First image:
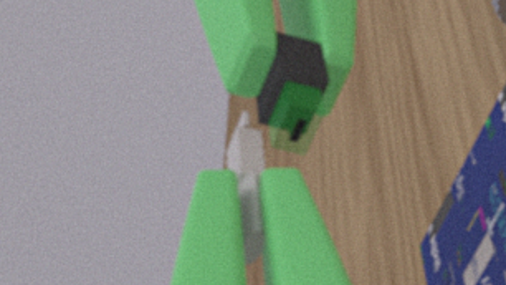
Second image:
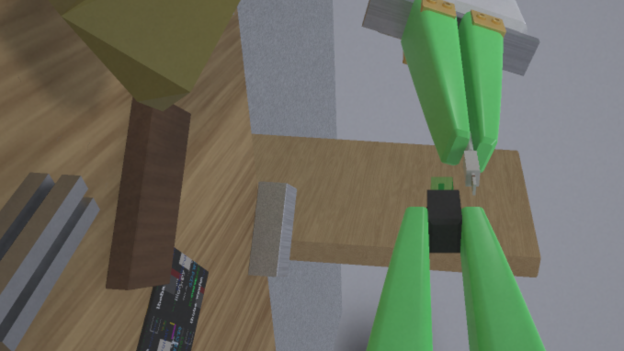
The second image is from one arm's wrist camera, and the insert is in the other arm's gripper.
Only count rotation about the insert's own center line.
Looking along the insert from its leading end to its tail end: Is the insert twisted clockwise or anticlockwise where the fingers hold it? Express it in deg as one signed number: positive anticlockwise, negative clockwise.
+17

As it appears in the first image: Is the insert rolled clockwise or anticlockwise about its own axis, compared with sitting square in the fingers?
Clockwise

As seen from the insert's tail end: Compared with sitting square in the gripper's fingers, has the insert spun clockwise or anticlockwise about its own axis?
Clockwise
